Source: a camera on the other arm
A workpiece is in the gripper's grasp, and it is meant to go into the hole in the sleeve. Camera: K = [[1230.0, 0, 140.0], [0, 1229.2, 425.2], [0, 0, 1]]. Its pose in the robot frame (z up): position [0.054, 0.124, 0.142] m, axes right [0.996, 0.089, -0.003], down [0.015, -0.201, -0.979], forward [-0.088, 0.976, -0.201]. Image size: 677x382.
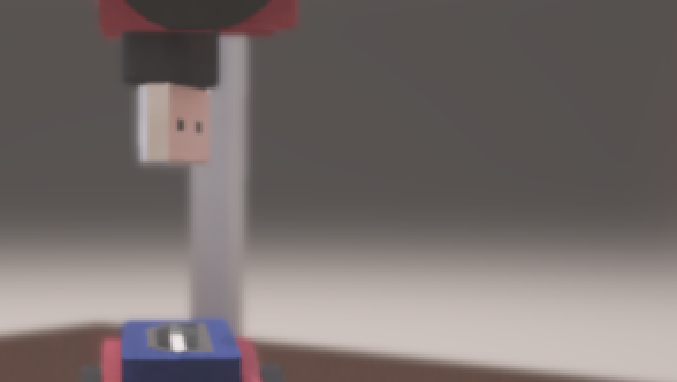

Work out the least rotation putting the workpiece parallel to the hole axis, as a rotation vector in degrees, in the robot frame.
[5, 0, 0]

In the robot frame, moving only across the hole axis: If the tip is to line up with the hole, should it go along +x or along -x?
+x

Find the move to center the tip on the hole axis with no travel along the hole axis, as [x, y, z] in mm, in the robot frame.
[1.2, -10.3, -0.7]

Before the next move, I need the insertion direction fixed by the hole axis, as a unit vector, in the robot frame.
[0.00, 0.07, -1.00]

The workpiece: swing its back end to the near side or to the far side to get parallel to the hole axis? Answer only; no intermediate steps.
Near side

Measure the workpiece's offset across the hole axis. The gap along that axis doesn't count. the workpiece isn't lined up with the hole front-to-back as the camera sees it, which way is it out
back, away from the camera

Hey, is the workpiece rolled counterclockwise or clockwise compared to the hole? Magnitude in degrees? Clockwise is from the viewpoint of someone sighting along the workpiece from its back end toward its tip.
Clockwise, 22.8°

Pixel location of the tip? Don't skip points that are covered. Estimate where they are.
[172, 163]

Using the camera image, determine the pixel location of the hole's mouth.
[178, 337]

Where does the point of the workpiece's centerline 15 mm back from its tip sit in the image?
[171, 33]

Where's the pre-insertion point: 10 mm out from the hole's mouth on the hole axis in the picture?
[177, 251]

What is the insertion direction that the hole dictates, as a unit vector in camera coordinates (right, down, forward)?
[0.01, 0.96, 0.27]

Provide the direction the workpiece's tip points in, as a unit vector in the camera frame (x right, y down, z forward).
[0.01, 0.98, 0.19]

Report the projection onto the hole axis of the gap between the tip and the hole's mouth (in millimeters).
19 mm

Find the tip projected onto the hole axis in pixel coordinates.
[177, 169]

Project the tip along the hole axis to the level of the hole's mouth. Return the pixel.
[173, 320]
